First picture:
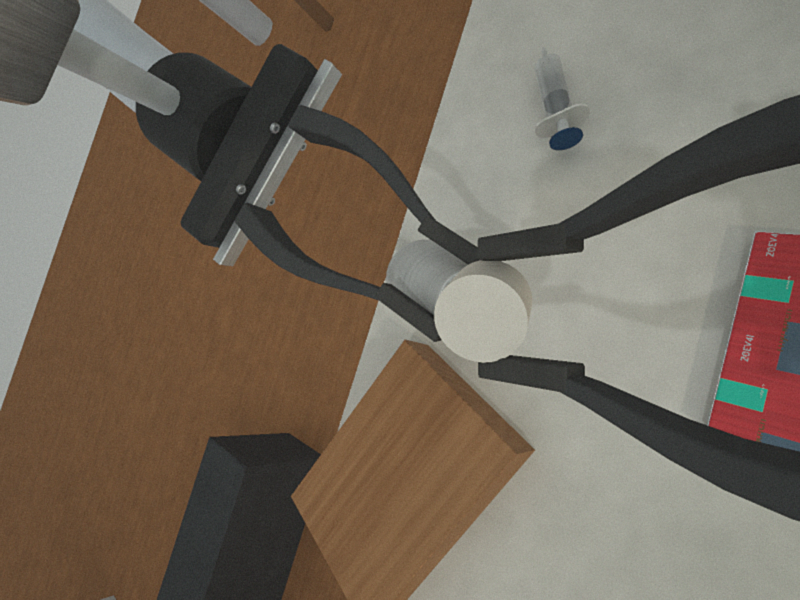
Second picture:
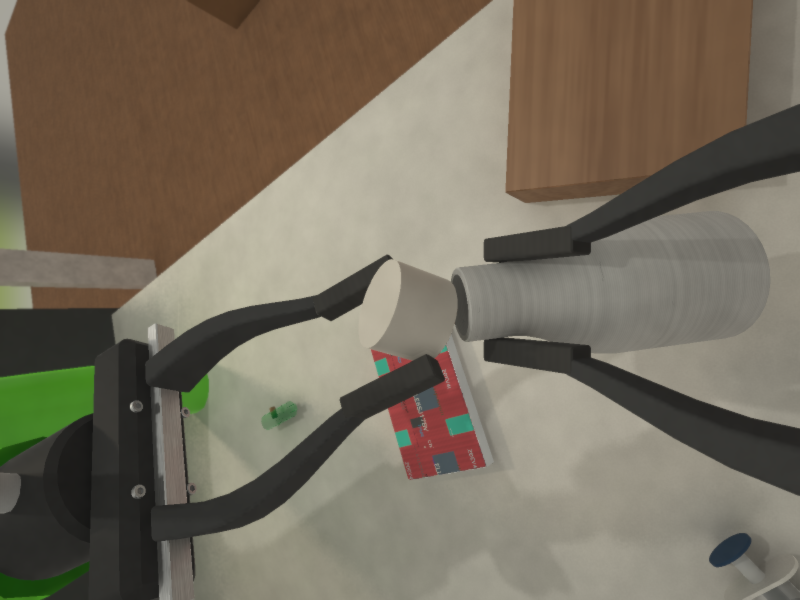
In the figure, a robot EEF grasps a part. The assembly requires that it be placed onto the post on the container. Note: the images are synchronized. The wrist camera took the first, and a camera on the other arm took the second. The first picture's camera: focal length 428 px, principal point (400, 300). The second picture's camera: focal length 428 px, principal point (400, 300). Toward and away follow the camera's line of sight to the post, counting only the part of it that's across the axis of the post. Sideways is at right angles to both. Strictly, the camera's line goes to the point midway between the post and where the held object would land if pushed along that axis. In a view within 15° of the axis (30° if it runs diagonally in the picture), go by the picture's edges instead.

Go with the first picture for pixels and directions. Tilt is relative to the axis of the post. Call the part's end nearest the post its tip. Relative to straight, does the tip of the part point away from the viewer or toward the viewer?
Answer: away
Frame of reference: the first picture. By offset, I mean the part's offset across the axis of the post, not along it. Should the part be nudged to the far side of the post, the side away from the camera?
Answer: No
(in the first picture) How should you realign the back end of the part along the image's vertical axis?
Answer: Tilt it up
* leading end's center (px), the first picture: (489, 299)
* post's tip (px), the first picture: (470, 302)
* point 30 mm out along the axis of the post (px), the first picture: (497, 316)
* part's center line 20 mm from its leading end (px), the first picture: (480, 318)
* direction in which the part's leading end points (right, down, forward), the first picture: [0.34, -0.31, 0.89]
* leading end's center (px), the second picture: (432, 320)
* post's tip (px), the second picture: (459, 304)
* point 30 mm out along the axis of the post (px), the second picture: (374, 315)
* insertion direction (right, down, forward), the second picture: [0.99, -0.11, 0.11]
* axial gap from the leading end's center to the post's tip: 0.99 cm
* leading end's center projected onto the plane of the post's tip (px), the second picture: (459, 317)
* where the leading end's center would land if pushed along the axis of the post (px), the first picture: (481, 296)
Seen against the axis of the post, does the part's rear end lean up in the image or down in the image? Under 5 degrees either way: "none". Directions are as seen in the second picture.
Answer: up
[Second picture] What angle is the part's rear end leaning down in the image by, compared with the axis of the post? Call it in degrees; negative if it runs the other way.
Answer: -22.2
